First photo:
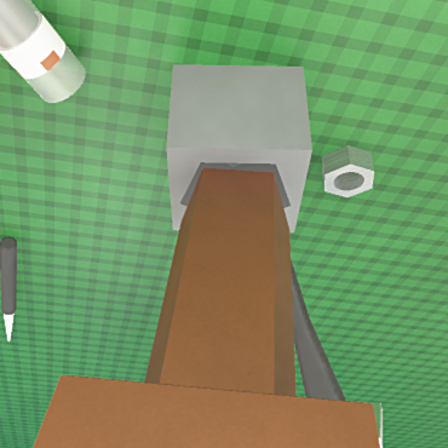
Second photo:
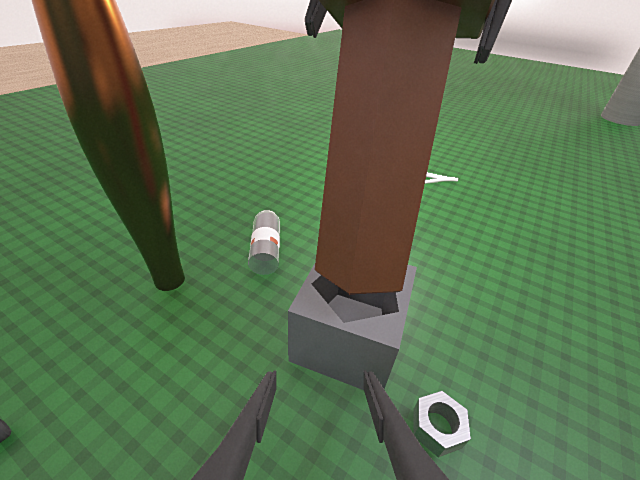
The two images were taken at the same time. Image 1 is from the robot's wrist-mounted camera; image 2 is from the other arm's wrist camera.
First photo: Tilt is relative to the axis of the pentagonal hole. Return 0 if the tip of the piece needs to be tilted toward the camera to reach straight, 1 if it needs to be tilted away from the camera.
0
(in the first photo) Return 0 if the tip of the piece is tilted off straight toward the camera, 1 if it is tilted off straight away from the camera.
1
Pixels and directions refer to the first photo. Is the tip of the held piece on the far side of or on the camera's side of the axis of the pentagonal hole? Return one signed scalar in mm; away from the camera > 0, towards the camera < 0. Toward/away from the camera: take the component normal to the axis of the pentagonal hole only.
0.0
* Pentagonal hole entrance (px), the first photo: (236, 193)
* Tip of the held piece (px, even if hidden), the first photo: (236, 208)
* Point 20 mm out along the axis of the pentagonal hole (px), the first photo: (236, 243)
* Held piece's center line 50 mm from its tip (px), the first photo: (226, 312)
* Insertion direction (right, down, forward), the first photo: [0.02, -0.80, 0.59]
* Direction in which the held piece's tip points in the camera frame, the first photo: [0.10, -0.53, 0.84]
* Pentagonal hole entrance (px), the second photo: (357, 287)
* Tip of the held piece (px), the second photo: (359, 277)
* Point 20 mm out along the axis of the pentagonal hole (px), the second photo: (364, 253)
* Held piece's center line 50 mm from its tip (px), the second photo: (379, 157)
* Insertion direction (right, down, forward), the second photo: [-0.06, 0.77, 0.64]
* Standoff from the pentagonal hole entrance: 6.2 mm
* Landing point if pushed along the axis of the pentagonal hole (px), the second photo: (357, 287)
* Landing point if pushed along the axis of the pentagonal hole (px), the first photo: (236, 193)
